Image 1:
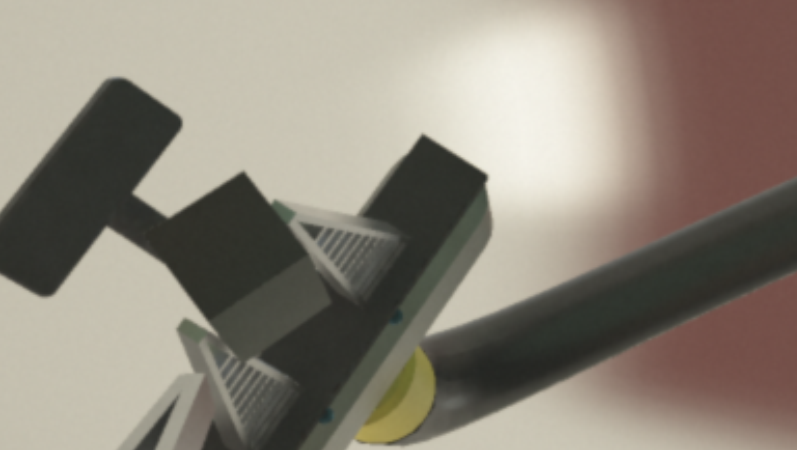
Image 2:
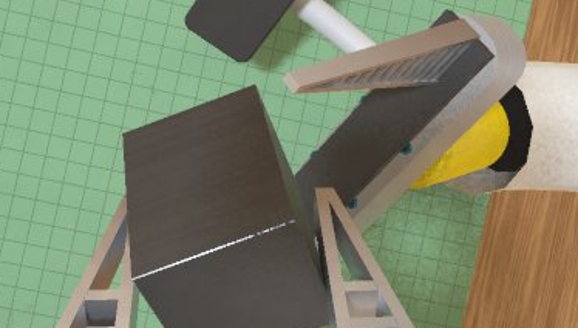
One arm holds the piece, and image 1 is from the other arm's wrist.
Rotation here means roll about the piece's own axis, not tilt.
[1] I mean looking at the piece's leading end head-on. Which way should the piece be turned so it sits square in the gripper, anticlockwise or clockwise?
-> Anticlockwise
